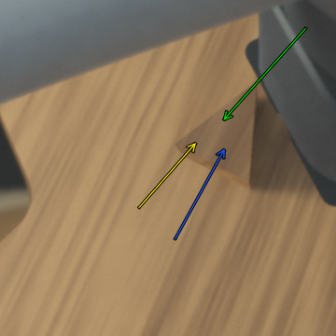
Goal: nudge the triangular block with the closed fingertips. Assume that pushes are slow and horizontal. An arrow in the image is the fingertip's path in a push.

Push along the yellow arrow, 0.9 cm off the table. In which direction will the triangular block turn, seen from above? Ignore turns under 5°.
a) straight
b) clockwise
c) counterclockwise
b
